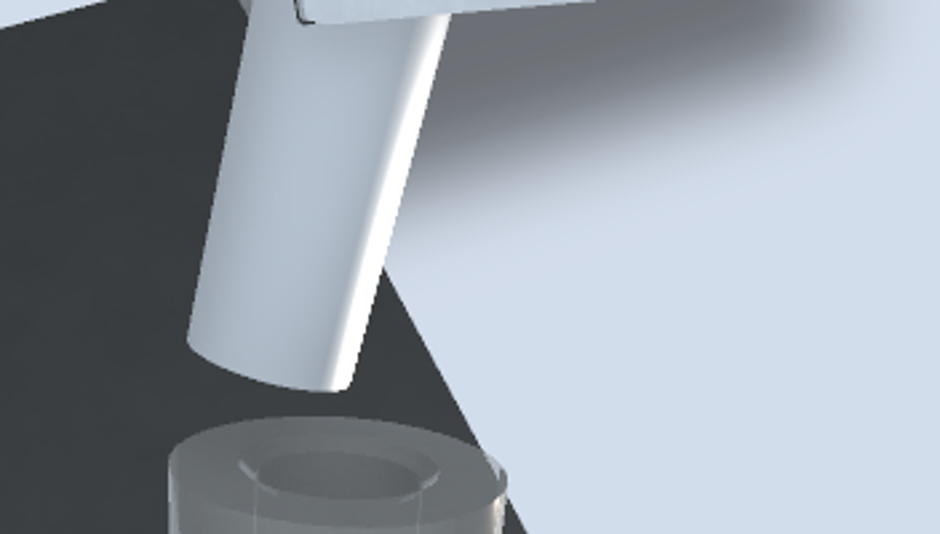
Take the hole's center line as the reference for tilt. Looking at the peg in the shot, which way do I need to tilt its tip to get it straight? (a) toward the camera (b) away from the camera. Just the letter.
a

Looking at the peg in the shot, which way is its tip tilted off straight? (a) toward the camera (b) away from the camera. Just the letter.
b

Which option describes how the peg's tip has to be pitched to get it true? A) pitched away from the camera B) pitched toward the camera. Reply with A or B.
B

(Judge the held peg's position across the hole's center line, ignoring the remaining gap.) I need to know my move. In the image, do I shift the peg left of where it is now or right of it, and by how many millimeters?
Right of it, 6.8 mm

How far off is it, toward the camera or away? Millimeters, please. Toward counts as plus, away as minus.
-5.0 mm

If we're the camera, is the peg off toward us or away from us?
away from us

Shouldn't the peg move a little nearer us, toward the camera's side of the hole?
Yes

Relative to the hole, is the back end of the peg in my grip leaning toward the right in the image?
Yes

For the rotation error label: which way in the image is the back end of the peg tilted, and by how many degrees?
Right, 12°
